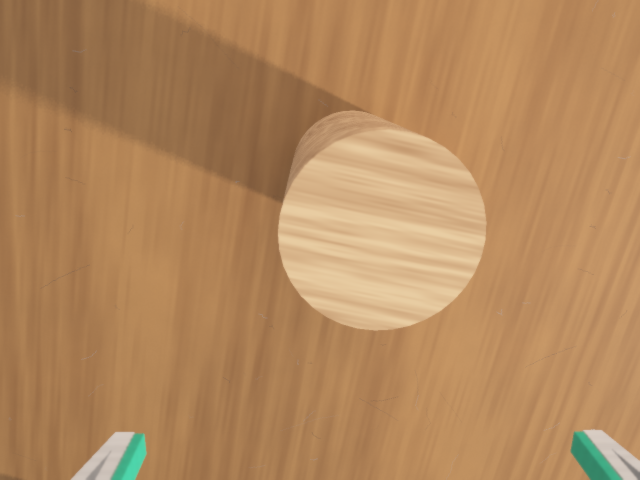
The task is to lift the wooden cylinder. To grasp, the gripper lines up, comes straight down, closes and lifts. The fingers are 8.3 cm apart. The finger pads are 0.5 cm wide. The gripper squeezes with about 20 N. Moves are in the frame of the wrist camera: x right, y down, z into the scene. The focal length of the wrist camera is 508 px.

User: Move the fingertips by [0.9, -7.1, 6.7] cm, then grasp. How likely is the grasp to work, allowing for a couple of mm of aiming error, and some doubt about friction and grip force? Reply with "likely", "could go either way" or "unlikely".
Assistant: unlikely

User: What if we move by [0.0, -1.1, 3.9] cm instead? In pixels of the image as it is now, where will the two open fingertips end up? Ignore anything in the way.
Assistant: [195, 343] and [501, 343]

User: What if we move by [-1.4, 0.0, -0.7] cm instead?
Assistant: [53, 458] and [513, 456]
